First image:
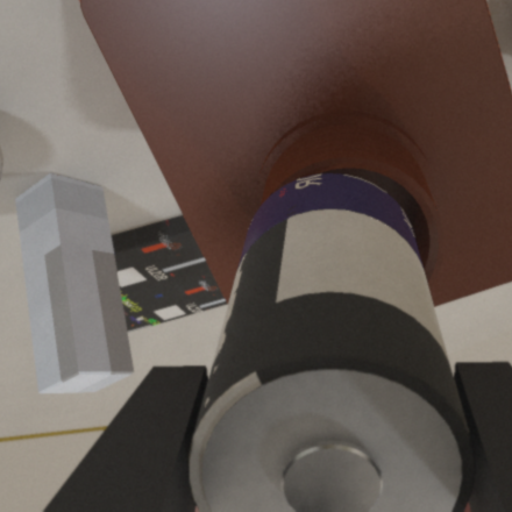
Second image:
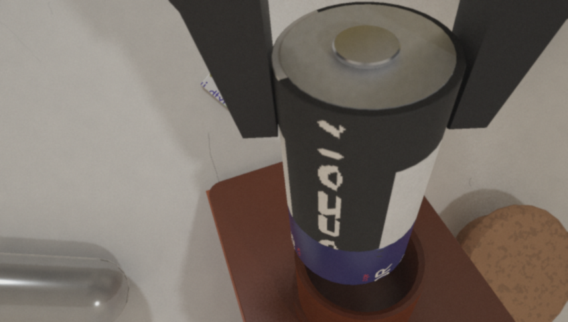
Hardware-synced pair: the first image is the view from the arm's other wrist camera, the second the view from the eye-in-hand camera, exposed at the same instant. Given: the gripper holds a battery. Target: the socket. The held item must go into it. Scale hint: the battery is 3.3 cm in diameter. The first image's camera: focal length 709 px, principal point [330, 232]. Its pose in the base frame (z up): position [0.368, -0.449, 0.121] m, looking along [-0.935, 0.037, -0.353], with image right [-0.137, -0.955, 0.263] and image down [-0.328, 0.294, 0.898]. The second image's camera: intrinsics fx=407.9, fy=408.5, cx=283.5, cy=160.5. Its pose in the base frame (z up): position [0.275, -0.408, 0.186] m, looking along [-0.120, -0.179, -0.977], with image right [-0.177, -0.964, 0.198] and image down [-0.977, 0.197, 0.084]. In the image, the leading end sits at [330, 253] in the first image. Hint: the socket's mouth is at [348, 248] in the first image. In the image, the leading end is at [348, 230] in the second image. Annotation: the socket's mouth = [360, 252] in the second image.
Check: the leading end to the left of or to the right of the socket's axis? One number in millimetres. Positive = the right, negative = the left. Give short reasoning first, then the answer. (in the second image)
Leading end at [348, 230], socket at [360, 252]
Gap along the axis ≈ 8.5 mm
Pushed straight in, it lands at [346, 244]
Its miss has a component of 14.5 px to the left
Scale that way ≈ 3.39 px/mm
Offset = 14.5 / 3.39 = 4.3 mm
Final answer: -4.3
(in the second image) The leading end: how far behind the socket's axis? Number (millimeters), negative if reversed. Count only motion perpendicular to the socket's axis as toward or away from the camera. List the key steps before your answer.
The second image: leading end at [348, 230], socket at [360, 252]
The first image: leading end at [330, 253], socket at [348, 248]
Let g be the gap along the axis, d the offset away from the second image's camera, and s the offset to the right in the second image
s ≈ -4.3 mm
In the second image it looks 5.7 mm out along the axis: 0.46 g + 0.88 d + 0.03 s = 5.7
In the first image it looks 0.7 mm out along the axis: 0.42 g - 0.88 d + 0.24 s = 0.7
Solving: g = 8.6 mm, d = 2.1 mm
Final answer: 2.1
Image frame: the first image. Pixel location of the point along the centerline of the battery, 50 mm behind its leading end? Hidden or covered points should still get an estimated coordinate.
[331, 418]
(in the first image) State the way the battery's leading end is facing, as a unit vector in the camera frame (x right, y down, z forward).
[0.00, -0.39, 0.92]
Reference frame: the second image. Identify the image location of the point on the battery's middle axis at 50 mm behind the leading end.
[361, 97]
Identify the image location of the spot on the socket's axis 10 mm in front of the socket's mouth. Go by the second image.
[362, 236]
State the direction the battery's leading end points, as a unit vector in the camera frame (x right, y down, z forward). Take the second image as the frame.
[0.07, 0.64, 0.77]
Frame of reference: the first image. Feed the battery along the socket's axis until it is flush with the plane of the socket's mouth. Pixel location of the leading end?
[330, 236]
